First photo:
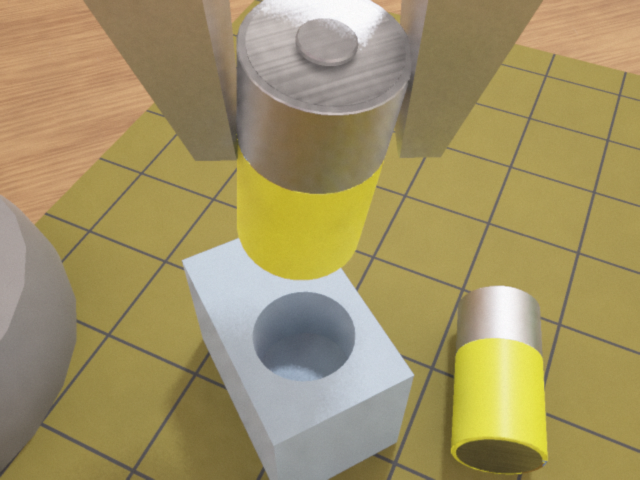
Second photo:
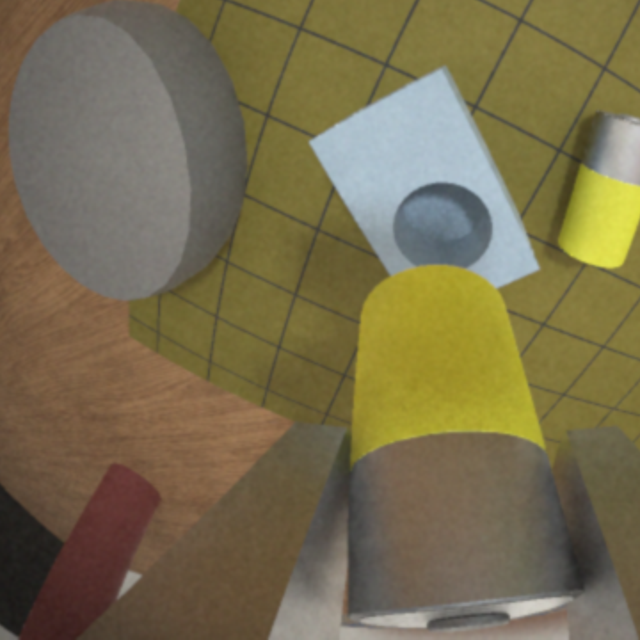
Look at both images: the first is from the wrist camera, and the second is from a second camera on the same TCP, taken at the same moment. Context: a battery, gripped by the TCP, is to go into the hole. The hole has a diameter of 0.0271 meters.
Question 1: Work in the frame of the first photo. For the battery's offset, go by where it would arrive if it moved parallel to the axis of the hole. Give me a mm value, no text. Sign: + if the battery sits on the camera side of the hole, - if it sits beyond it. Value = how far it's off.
-0.9

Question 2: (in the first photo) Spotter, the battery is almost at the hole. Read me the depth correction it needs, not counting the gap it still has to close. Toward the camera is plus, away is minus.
+0.9 mm

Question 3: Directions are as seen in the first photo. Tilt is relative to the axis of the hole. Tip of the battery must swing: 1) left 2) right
2

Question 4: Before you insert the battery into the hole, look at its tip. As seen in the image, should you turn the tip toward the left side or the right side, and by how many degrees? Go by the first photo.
The right side, 6 degrees

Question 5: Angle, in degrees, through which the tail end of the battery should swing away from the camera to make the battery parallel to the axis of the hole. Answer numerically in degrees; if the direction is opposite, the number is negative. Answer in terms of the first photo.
8

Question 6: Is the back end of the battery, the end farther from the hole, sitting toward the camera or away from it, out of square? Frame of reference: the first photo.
Toward the camera

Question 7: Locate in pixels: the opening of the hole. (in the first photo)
[304, 334]

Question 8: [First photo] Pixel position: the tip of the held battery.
[298, 226]

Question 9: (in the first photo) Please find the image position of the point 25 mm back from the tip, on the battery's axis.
[310, 153]

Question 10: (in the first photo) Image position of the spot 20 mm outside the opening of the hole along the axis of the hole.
[303, 290]

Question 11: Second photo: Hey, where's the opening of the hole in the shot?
[442, 230]

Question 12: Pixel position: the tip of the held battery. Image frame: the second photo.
[433, 320]

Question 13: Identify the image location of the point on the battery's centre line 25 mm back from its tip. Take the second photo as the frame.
[446, 442]

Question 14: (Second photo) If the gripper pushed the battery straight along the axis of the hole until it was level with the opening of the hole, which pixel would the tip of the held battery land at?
[440, 227]

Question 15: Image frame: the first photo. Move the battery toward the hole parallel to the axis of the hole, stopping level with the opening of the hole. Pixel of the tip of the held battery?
[302, 331]

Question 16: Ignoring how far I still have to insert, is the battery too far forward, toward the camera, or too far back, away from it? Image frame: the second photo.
It's too far forward.

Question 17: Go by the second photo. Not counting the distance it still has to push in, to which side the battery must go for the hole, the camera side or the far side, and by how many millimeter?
To the far side, 0.9 mm.
